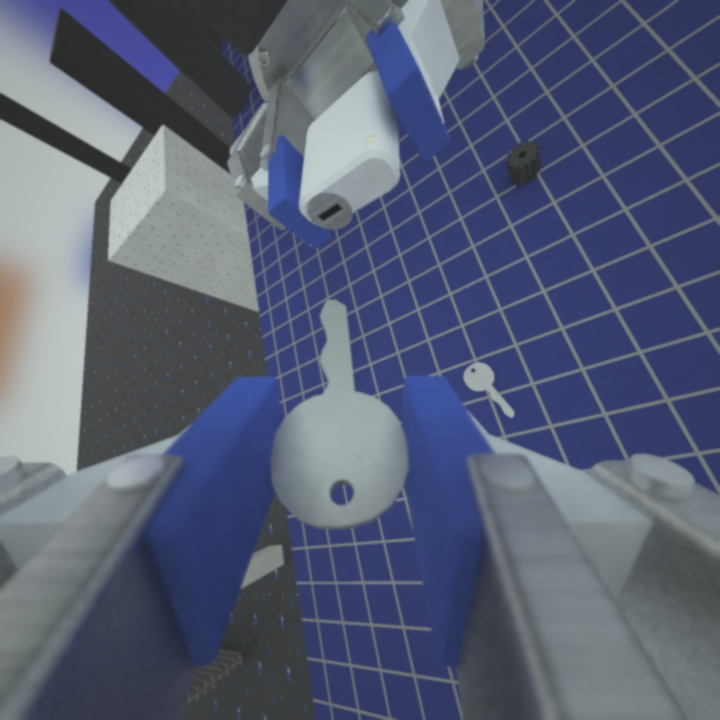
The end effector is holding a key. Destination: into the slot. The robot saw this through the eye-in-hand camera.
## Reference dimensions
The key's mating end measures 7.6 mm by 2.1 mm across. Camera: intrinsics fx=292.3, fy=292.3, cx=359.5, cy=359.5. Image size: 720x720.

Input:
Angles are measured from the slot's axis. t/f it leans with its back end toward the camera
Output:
true

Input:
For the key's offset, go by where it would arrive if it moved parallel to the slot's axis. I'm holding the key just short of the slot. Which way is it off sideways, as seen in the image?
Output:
Right.

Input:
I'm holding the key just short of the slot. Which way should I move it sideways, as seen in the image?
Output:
Left.

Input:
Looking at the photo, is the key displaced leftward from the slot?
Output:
No

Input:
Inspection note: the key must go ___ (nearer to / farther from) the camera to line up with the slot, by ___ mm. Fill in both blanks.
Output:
Nearer to, 1.2 mm

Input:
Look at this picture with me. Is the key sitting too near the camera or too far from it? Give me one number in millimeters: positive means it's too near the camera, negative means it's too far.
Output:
-1.2 mm

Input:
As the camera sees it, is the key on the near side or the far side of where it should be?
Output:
the far side

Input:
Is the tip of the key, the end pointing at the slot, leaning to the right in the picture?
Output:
No

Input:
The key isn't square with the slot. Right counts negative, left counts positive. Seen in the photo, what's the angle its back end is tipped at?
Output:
-4°

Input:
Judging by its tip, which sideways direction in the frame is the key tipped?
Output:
Left

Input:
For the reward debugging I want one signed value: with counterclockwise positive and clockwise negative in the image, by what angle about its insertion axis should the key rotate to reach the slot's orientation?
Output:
36°
